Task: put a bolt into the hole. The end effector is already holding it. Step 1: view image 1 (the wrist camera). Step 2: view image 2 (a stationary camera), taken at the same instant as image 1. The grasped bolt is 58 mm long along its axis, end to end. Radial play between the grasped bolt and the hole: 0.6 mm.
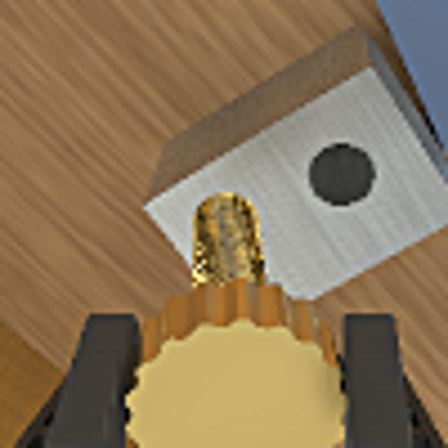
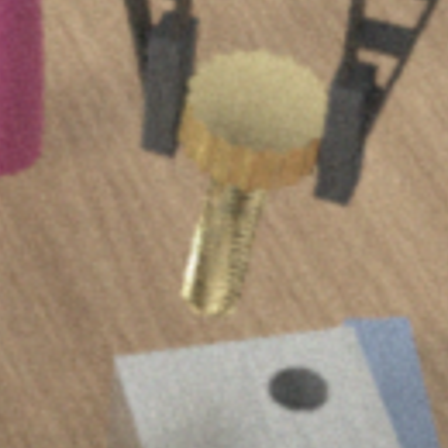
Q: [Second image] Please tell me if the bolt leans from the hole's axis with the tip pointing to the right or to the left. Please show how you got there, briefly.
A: Tip at (210, 298)
50 mm back along its center line: (252, 130)
If it were straight, that would be at (231, 123)
The difference has a component of 21.9 px to the right
At about 5.11 px/mm, that's 21.9 / 5.11 = 4.3 mm
Its rear end leans asin(4.3 / 50) = 5° that way, so its tip points to the left
Answer: left
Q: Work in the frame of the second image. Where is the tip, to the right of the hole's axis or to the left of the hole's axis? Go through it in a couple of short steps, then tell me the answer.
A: Tip at (210, 298), hole at (298, 389)
Gap along the axis ≈ 20.1 mm
Pushed straight in, it lands at (202, 363)
Its miss has a component of 98.9 px to the left
Scale that way ≈ 4.76 px/mm
Offset = 98.9 / 4.76 = 20.8 mm
Answer: left
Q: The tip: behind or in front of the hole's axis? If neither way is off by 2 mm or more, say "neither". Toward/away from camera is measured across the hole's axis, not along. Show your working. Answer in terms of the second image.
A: The second image: tip at (210, 298), hole at (298, 389)
The first image: tip at (225, 221), hole at (341, 175)
Let g be the gap along the axis, d the offset away from the second image's camera, and s the offset to the right in the second image
s ≈ -20.8 mm
In the second image it looks 16.1 mm out along the axis: 0.68 g + 0.73 d + 0.02 s = 16.1
In the first image it looks 6.2 mm out along the axis: 0.38 g - 0.92 d - 0.1 s = 6.2
Solving: g = 20.2 mm, d = 3.8 mm
Answer: behind
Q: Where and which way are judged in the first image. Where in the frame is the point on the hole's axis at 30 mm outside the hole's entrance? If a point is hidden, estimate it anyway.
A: (348, 243)
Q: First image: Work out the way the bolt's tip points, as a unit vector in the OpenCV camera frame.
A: [-0.09, -0.54, 0.84]
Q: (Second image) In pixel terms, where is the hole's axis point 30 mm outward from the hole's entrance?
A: (313, 291)
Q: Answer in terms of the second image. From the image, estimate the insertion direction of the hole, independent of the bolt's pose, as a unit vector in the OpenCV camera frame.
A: [0.03, 0.69, 0.72]
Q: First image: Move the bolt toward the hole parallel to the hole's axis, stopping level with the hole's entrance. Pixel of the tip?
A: (232, 178)
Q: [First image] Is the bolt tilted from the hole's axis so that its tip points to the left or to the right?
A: left
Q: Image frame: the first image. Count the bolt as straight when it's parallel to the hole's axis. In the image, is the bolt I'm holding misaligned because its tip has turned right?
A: No
